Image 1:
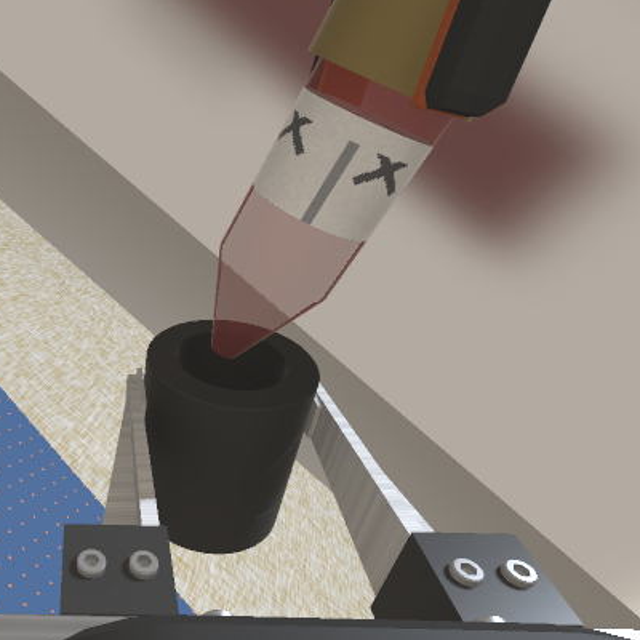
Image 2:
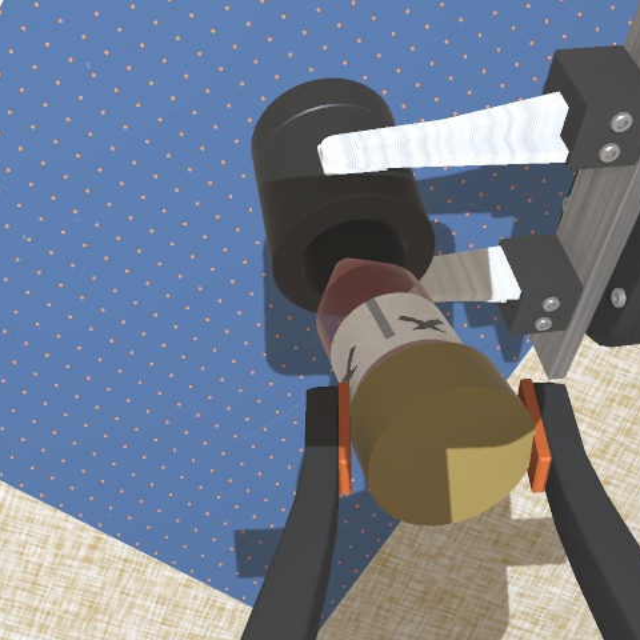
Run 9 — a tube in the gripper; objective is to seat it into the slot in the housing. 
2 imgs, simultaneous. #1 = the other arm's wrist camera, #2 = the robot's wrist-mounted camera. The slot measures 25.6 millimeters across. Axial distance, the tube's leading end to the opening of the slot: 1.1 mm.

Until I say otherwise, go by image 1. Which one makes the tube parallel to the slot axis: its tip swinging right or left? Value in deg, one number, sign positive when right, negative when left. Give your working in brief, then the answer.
Tip at (222, 350)
50 mm back along its center line: (353, 138)
If it were straight, that would be at (266, 118)
The difference has a component of 90.8 px right
At about 5.74 px/mm, that's 90.8 / 5.74 = 15.8 mm
Its back end leans asin(15.8 / 50) = 18° that way, so its tip points left
Answer: 18

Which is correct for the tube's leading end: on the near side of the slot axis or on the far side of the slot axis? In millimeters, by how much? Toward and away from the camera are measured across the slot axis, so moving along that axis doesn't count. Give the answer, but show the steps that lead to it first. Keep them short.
Image 1: tip at (222, 350), slot at (231, 358)
Image 2: tip at (346, 269), slot at (354, 260)
Let g be the gap along the axis, d the offset away from image 1's camera, and s the offset to the right in image 1
s ≈ -2.2 mm
In image 1 it looks 1.6 mm out along the axis: 0.86 g + 0.51 d = 1.6
In image 2 it looks -2.3 mm across the axis (right is positive): -0.85 d + 0.53 s = -2.3
Solving: g = 1.1 mm, d = 1.3 mm
Answer: far side, 1.3 mm

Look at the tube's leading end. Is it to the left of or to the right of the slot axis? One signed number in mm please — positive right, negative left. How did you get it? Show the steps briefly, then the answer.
Tip at (222, 350), slot at (231, 358)
Gap along the axis ≈ 1.1 mm
Pushed straight in, it lands at (222, 354)
Its miss has a component of 9.8 px left
Scale that way ≈ 4.39 px/mm
Offset = 9.8 / 4.39 = 2.2 mm
Answer: -2.2
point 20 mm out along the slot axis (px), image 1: (247, 279)
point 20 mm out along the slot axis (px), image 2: (370, 323)
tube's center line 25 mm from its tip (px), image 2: (375, 320)
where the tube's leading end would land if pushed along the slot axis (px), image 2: (345, 266)
